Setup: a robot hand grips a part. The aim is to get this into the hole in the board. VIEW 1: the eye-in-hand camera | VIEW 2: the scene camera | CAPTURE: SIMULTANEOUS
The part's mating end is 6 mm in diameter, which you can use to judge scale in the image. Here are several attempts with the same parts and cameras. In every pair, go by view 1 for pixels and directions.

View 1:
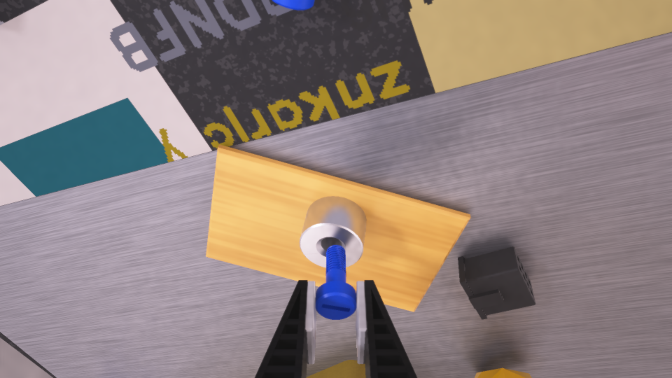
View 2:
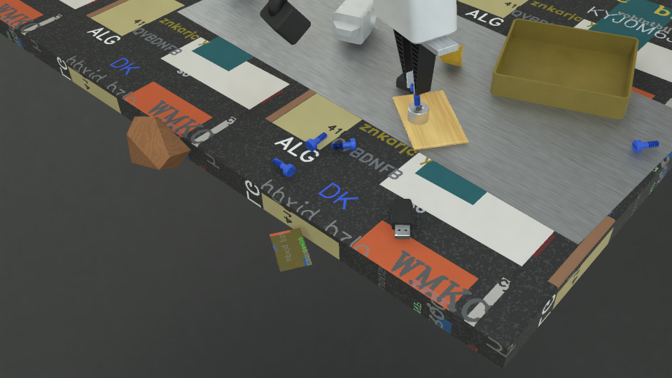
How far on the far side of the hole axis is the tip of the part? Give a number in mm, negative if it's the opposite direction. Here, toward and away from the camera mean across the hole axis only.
-1
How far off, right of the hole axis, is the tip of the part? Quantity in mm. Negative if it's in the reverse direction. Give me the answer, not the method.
2
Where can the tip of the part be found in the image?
[335, 251]
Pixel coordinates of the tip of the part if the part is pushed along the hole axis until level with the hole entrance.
[336, 246]

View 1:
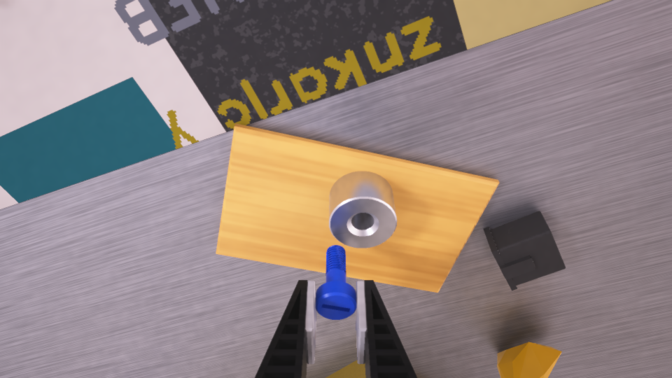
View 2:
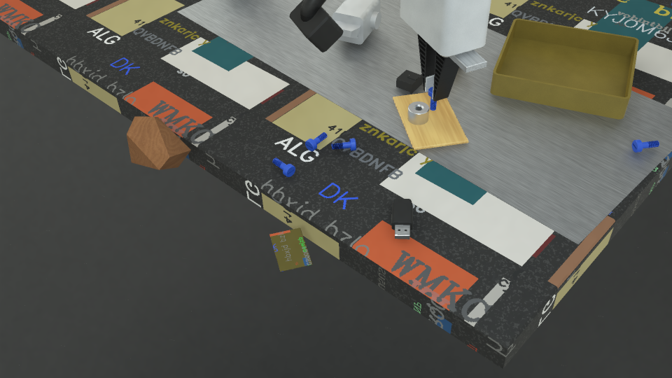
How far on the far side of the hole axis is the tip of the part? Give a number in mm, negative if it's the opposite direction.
11
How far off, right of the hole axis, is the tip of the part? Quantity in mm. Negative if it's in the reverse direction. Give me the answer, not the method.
-8
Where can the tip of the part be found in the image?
[335, 251]
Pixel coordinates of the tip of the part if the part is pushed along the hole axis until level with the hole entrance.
[335, 251]

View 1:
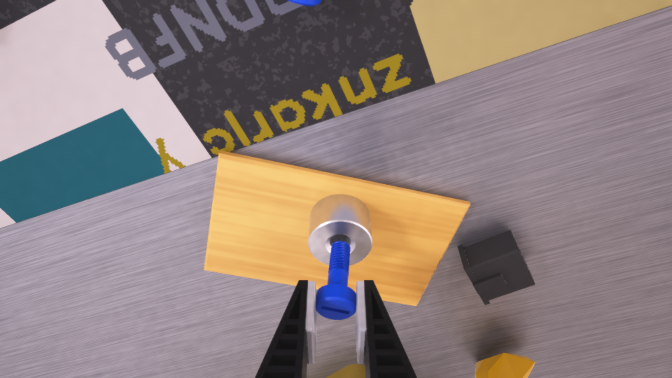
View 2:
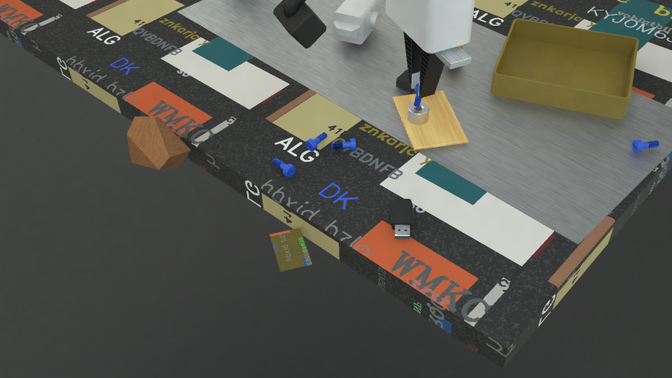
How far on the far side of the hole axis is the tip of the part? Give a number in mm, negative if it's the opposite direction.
-3
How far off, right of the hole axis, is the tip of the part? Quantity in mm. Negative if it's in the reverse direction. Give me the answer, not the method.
0
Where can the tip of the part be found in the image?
[340, 246]
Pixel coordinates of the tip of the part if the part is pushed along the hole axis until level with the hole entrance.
[340, 239]

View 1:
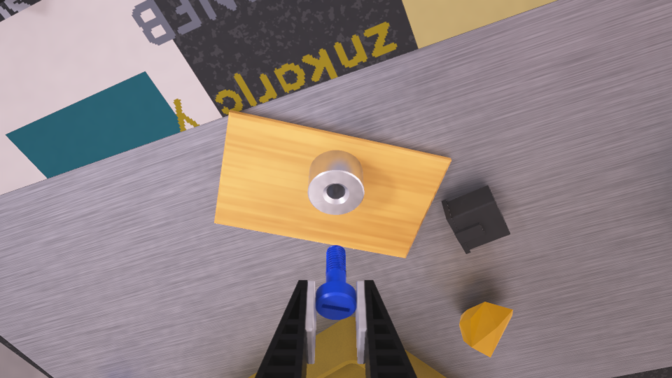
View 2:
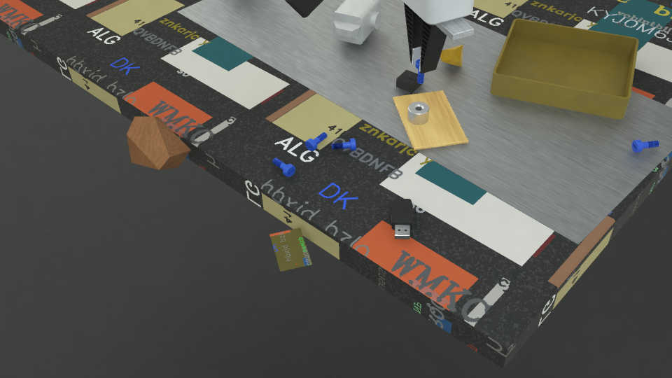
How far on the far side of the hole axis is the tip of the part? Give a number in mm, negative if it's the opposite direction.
0
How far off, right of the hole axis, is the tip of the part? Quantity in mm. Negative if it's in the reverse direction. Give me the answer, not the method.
0
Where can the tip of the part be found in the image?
[335, 251]
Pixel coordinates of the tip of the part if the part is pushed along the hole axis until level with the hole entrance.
[335, 193]
